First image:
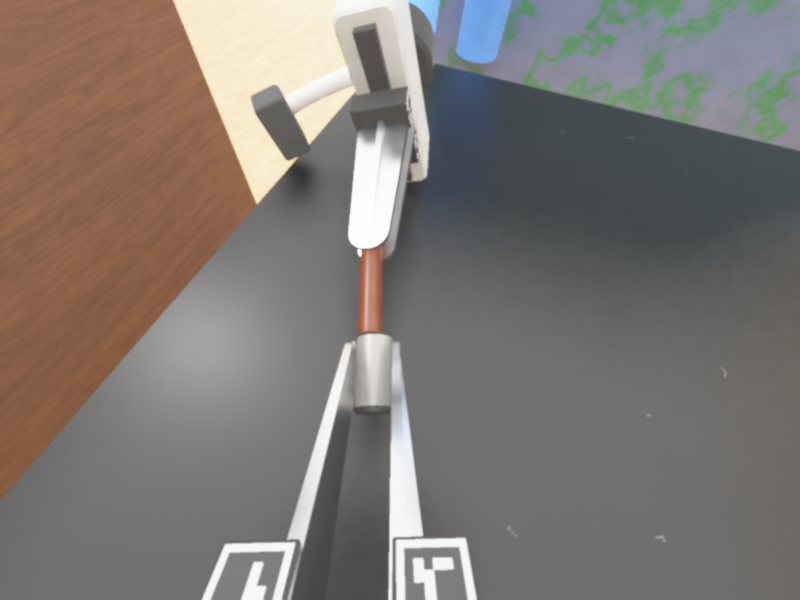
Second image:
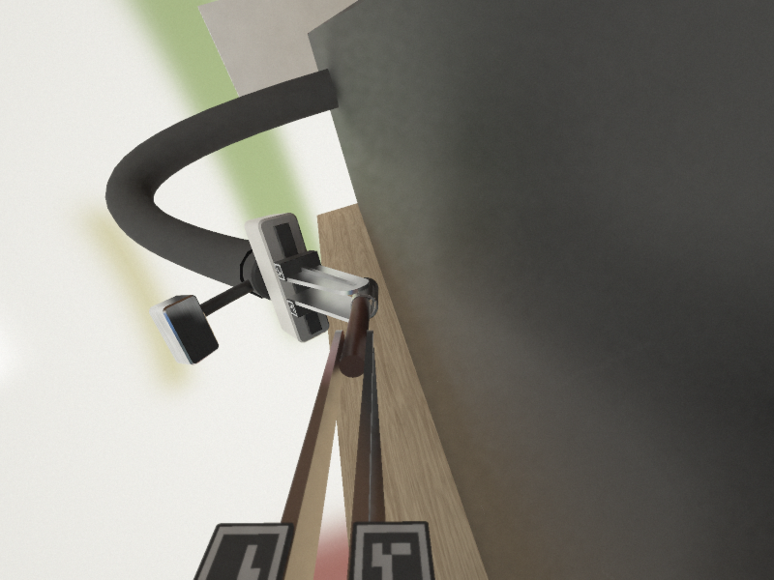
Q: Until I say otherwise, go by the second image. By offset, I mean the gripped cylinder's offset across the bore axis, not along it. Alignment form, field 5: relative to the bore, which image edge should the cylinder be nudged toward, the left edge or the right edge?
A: Right edge
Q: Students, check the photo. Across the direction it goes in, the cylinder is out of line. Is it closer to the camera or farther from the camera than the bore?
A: Closer
